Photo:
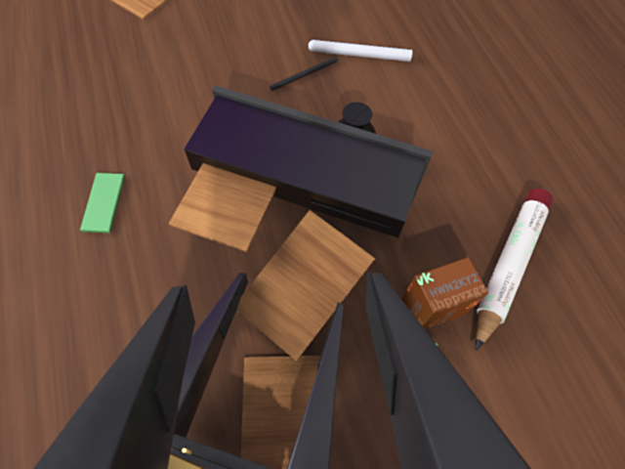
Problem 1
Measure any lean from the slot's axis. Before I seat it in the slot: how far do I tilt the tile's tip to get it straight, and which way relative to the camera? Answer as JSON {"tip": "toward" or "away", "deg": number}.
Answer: {"tip": "away", "deg": 19}
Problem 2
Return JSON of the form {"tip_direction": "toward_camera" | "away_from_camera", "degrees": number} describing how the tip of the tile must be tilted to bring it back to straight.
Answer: {"tip_direction": "away_from_camera", "degrees": 19}
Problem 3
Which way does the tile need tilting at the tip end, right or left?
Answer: Left
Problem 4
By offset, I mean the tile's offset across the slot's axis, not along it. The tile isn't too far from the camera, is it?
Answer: Yes, it is.
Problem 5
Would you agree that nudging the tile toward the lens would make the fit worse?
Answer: No
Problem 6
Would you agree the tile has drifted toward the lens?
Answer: No
